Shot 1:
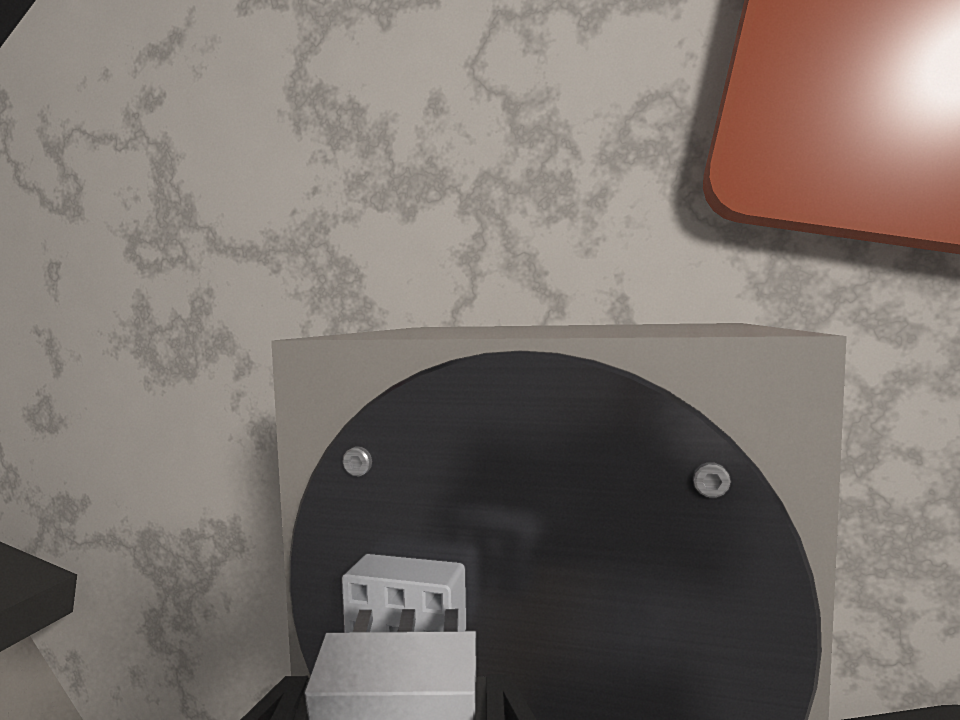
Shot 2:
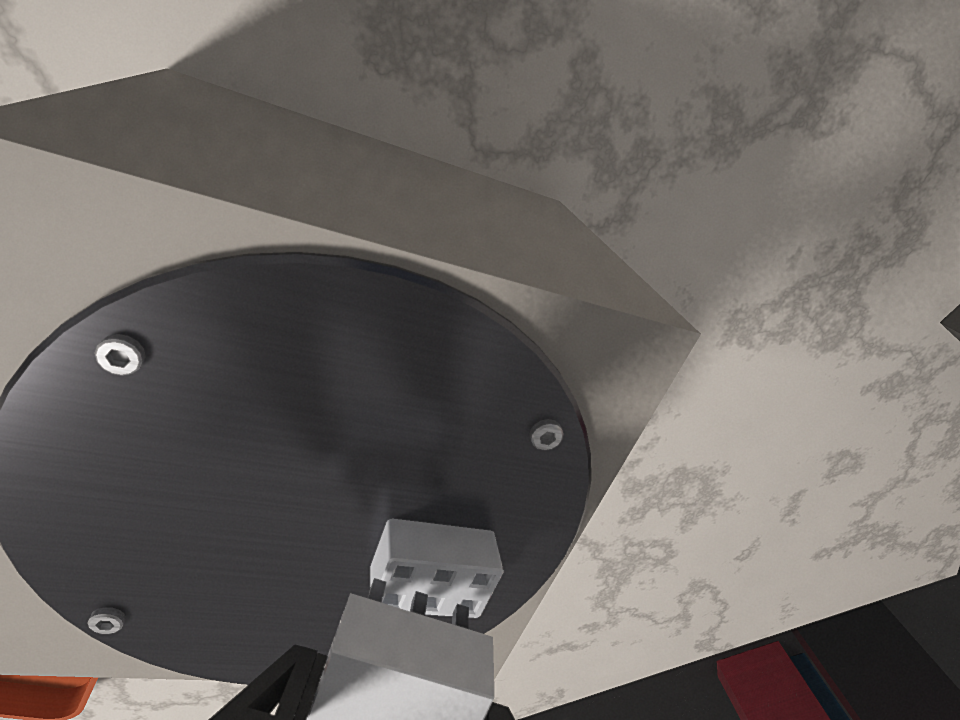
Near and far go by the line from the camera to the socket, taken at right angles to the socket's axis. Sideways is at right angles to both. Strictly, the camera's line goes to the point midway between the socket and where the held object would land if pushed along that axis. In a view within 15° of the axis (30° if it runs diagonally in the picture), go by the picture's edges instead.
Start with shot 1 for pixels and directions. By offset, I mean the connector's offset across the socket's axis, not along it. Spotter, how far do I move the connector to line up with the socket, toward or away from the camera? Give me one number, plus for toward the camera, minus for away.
-3.4 mm
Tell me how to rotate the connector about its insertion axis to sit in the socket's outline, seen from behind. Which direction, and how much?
Counterclockwise, 2 degrees
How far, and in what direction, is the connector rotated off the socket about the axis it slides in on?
2 degrees clockwise
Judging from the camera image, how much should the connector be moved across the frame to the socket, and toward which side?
4.0 mm toward the left
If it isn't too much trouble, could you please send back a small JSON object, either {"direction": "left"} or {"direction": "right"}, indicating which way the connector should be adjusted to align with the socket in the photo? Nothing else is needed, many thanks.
{"direction": "left"}
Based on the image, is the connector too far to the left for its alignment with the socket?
No
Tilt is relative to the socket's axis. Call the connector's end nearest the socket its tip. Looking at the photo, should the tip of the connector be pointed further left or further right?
It should be pointed further right.
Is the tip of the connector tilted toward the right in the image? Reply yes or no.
no
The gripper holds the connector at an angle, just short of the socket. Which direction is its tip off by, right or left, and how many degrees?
Left, 18 degrees
